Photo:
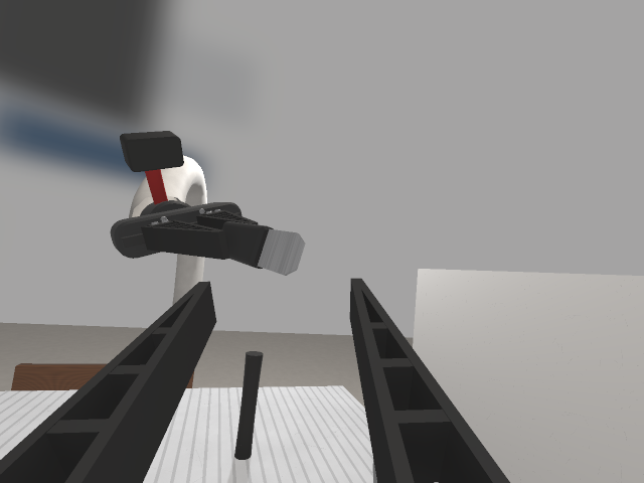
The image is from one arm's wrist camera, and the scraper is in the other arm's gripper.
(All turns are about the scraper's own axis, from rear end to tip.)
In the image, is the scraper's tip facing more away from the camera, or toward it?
toward
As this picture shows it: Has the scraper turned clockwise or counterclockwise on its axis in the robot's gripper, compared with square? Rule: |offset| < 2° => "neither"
clockwise
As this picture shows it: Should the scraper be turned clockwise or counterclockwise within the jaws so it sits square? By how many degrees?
31.9° counterclockwise
